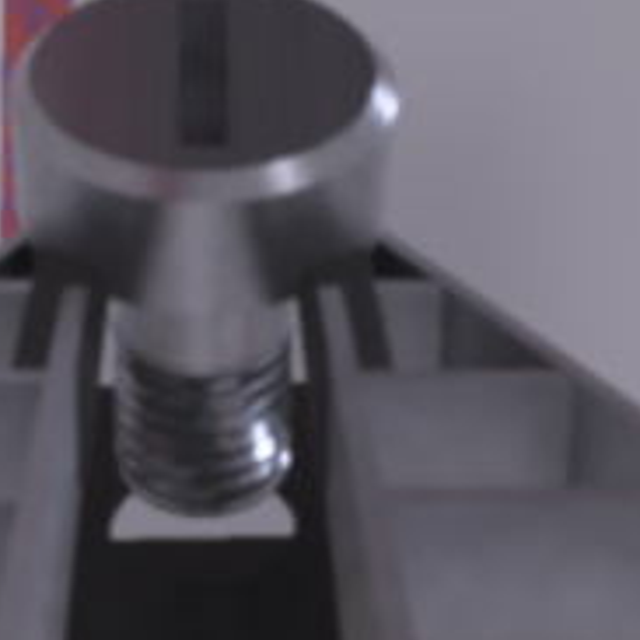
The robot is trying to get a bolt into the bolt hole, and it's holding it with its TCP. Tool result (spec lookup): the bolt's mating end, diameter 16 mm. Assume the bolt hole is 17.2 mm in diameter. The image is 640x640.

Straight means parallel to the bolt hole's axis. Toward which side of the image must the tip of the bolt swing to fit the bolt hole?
Right
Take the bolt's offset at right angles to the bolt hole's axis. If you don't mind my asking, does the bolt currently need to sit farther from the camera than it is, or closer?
closer
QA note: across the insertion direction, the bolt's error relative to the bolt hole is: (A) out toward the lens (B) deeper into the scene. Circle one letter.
B
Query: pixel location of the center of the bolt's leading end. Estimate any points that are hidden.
(202, 459)
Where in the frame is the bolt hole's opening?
(201, 515)
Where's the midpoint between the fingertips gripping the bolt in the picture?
(202, 230)
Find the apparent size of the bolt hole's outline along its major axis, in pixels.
185 px
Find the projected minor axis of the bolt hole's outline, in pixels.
130 px
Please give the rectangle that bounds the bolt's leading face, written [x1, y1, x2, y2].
[124, 405, 281, 517]
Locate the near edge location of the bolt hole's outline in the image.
(204, 583)
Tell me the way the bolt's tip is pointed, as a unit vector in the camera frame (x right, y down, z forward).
[0.00, 0.78, 0.63]
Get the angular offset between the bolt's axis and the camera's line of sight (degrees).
45 degrees
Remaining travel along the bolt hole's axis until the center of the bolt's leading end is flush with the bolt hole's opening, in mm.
5.0 mm
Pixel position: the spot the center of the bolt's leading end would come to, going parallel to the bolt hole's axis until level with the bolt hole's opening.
(204, 499)
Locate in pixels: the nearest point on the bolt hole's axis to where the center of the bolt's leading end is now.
(200, 475)
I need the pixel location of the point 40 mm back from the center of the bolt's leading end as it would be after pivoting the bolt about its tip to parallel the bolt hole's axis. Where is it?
(188, 86)
